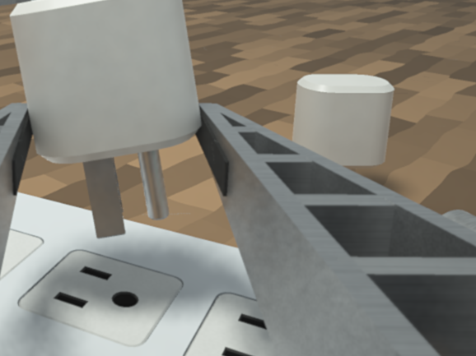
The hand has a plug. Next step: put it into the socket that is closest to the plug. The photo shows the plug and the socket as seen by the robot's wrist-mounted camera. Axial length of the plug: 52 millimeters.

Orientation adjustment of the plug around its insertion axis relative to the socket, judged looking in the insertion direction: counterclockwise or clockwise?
clockwise

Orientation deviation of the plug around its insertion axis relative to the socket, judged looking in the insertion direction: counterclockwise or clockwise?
counterclockwise

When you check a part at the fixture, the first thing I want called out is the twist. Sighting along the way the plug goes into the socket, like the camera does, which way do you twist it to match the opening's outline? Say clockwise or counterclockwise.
clockwise

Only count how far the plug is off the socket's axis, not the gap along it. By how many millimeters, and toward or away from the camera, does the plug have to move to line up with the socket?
3 mm away from the camera.

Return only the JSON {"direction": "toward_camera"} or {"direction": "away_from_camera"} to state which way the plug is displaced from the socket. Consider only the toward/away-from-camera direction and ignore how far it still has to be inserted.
{"direction": "toward_camera"}

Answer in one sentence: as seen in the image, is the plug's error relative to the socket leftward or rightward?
Its error is rightward.

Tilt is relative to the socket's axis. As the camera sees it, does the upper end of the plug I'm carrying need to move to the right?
Yes

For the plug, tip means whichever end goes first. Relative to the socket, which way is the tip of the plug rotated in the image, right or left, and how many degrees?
Right, 11 degrees

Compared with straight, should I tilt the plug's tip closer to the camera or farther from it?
Farther from the camera.

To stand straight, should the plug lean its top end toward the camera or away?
toward
